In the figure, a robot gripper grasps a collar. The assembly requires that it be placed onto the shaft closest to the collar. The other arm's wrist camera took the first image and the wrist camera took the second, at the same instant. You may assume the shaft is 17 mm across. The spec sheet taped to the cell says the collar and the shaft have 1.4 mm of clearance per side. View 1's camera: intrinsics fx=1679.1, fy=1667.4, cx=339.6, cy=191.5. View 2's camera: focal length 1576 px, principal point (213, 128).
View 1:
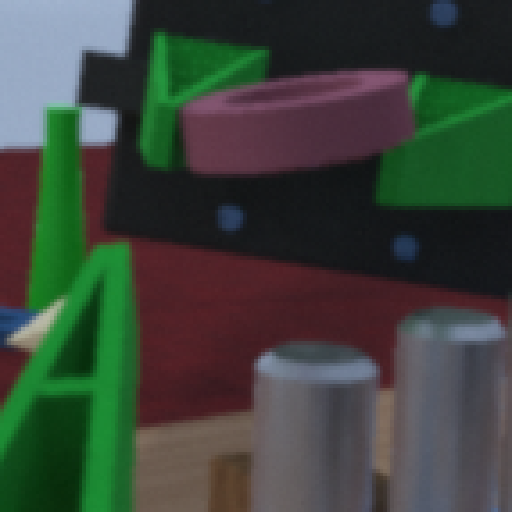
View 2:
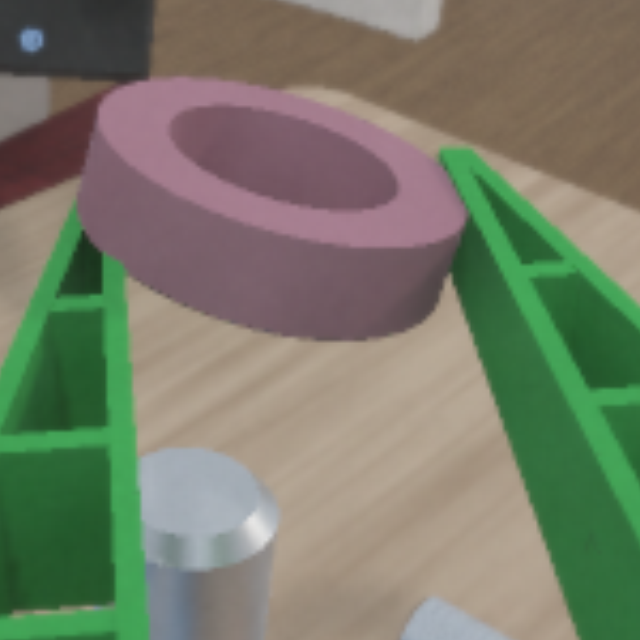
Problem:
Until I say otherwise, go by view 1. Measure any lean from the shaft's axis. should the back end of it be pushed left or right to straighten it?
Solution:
right

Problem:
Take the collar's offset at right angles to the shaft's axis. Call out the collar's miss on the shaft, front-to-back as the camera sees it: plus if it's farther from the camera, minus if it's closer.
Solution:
+2.6 mm

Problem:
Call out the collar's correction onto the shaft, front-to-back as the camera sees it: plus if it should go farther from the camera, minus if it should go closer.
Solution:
-2.6 mm

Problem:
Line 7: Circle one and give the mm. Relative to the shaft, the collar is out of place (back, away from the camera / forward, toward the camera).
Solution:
Back, away from the camera, 2.6 mm

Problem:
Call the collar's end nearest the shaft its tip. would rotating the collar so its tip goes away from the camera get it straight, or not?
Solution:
no

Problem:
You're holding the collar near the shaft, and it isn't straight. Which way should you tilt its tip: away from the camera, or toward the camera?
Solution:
toward

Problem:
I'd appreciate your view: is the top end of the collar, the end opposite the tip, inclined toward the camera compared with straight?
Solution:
Yes

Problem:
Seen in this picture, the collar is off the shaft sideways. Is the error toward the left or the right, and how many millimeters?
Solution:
Toward the left, 3.4 mm

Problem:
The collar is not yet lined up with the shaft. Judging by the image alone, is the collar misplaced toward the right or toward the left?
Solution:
Toward the left
